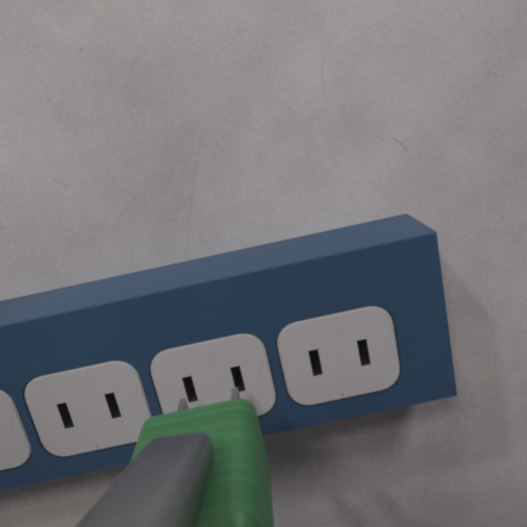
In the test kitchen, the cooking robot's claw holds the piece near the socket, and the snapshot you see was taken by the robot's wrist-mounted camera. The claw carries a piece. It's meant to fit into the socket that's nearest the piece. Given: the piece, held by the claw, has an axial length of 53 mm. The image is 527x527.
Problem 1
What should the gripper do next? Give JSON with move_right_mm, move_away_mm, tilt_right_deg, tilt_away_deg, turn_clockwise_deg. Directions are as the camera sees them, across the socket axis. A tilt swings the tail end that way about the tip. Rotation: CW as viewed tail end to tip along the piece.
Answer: {"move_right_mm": 0.0, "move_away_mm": 0.0, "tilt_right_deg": 0, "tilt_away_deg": 0, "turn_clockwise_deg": 0}
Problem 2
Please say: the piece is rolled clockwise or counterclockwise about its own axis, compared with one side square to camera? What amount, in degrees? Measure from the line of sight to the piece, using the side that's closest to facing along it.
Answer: counterclockwise, 19 degrees
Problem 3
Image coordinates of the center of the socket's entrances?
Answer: [213, 384]
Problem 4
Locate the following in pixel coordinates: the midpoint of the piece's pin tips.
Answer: [211, 403]
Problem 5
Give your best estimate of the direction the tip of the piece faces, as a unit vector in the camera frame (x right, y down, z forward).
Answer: [-0.04, -0.28, 0.96]
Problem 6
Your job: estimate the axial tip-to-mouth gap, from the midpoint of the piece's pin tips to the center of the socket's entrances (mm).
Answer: 9.8 mm
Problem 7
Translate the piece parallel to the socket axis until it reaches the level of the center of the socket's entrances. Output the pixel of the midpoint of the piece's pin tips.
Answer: [213, 384]
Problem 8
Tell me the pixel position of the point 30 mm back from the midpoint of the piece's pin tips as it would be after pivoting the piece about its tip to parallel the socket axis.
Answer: [202, 486]
